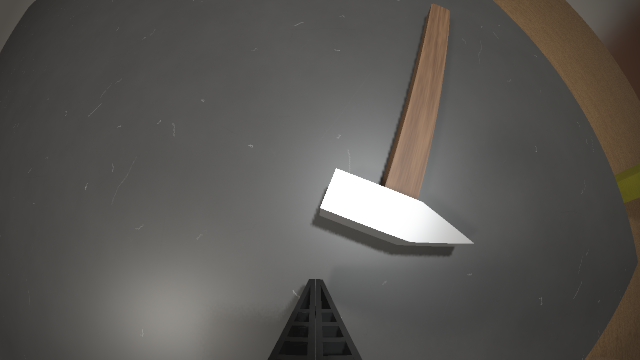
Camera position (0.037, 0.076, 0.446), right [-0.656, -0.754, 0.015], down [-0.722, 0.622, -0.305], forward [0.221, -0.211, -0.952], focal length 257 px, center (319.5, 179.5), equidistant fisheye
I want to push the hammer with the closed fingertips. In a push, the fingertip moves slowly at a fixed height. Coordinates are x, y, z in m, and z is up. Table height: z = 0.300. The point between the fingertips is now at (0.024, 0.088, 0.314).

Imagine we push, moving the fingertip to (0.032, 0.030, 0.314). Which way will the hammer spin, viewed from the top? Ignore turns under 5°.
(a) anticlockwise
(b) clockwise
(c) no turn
c
